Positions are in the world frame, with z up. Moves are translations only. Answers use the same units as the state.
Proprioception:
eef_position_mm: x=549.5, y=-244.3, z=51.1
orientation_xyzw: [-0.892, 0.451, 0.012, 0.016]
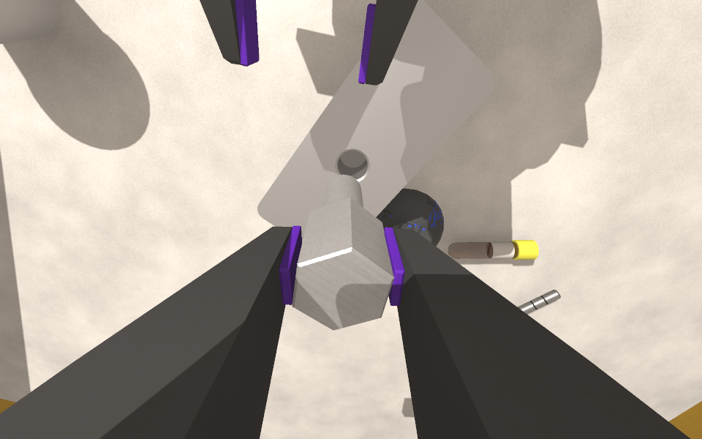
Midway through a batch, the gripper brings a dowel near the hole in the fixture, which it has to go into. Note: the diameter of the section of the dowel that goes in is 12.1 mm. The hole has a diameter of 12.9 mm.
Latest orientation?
[-0.892, 0.451, 0.012, 0.016]

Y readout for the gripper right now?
-244.3
